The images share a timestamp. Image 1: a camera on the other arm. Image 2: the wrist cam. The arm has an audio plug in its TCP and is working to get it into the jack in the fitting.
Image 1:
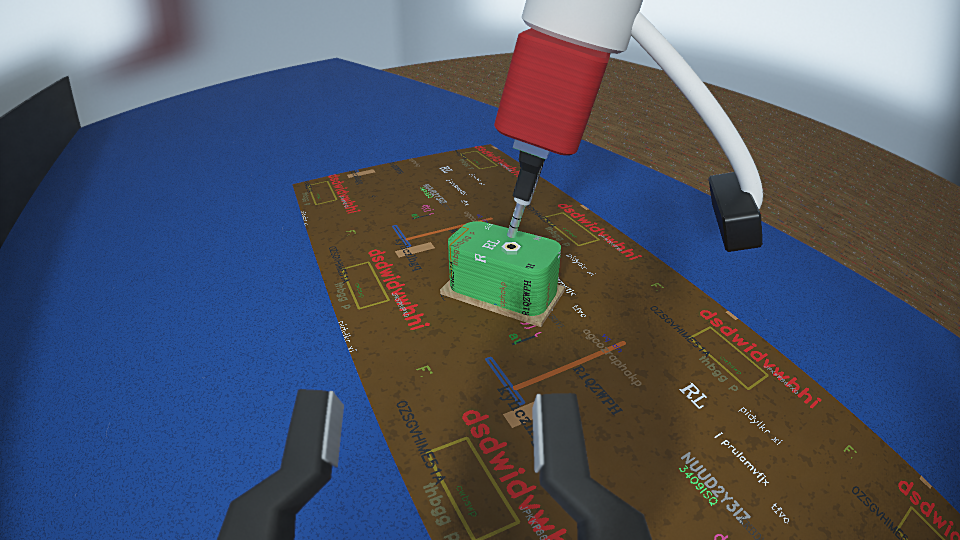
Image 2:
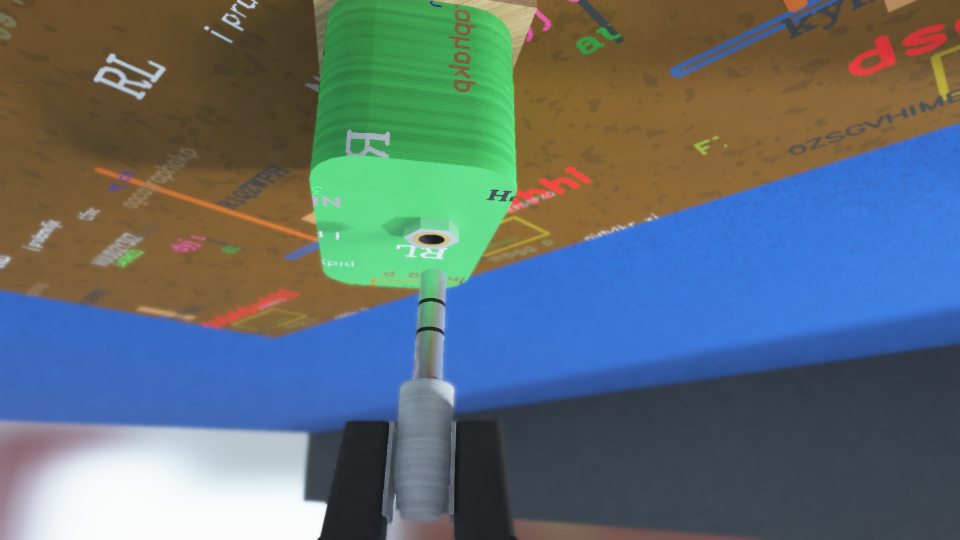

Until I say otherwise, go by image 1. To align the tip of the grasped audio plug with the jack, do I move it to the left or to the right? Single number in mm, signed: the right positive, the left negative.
0.5
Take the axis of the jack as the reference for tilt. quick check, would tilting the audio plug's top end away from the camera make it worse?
no
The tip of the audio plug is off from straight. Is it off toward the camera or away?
away
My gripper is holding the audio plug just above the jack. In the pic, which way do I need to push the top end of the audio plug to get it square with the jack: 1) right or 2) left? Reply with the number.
2
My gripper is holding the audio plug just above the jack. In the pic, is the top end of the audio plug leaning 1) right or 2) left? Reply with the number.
1
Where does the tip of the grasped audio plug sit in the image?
[510, 236]
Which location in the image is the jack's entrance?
[511, 246]
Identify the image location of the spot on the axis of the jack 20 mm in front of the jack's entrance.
[512, 222]
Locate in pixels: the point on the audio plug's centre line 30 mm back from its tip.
[522, 200]
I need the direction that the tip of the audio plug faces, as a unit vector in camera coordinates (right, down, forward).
[-0.22, 0.77, 0.60]
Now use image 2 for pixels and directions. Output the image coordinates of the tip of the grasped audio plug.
[433, 273]
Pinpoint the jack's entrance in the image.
[431, 239]
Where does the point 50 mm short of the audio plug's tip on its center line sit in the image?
[421, 484]
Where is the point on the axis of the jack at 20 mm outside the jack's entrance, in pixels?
[429, 316]
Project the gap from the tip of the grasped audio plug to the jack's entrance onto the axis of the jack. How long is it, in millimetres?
8.8 mm
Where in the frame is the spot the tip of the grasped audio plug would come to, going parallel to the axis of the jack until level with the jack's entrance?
[434, 240]
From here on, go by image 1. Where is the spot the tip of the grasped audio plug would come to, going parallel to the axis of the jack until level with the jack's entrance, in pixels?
[510, 246]
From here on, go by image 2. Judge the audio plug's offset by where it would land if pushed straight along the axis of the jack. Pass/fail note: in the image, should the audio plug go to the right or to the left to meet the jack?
To the left
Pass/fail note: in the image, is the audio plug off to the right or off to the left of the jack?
Off to the right
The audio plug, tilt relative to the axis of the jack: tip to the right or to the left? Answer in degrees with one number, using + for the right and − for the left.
2
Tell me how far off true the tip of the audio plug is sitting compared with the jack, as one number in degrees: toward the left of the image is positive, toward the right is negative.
-2°
